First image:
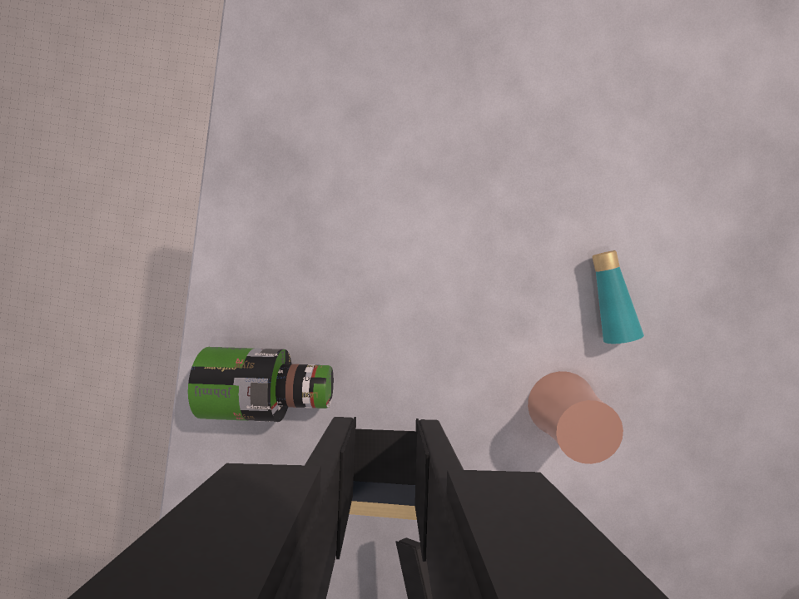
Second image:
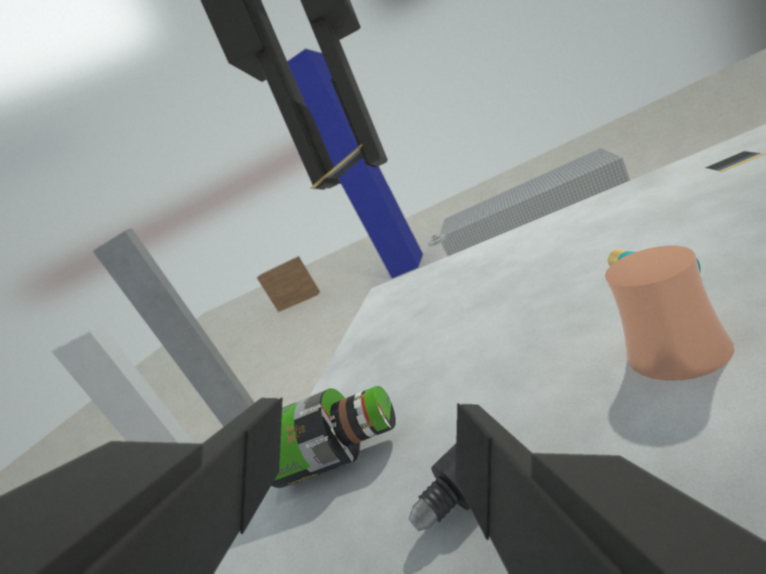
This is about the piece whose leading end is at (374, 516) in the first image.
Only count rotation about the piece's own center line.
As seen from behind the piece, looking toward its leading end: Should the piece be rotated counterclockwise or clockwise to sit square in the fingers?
counterclockwise
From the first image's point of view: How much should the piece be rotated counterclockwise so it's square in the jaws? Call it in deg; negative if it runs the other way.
15
